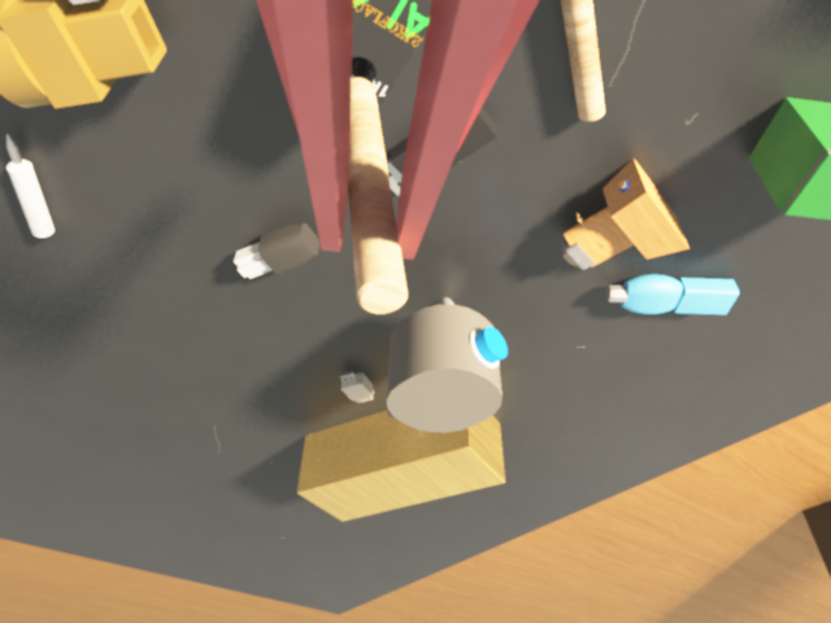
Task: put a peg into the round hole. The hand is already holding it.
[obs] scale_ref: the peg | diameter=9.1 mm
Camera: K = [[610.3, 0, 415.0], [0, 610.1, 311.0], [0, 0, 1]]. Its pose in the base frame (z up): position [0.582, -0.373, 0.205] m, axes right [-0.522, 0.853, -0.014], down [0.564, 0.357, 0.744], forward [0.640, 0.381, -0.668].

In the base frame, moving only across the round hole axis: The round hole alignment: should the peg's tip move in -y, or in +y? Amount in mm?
+y, 2.5 mm
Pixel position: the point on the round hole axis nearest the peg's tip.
[351, 121]
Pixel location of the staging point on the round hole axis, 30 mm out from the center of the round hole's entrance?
[350, 127]
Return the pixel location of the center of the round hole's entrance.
[359, 72]
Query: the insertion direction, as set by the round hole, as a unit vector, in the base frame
[0.00, 0.00, -1.00]
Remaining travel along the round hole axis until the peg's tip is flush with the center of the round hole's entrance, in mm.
27.3 mm
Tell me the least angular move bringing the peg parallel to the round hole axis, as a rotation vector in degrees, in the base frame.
[7, 4, 0]
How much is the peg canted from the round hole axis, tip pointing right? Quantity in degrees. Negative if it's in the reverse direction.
-8
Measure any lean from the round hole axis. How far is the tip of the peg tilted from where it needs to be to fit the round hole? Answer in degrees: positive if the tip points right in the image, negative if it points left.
-8°
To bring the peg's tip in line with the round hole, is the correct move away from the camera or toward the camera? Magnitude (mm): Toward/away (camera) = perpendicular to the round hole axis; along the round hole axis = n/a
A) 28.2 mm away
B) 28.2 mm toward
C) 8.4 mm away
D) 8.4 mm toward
C
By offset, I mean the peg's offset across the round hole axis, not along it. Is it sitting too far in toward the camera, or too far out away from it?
Too far in toward the camera
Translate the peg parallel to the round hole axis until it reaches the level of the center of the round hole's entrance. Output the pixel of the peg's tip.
[364, 45]
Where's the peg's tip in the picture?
[357, 93]
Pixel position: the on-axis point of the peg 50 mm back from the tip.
[372, 215]
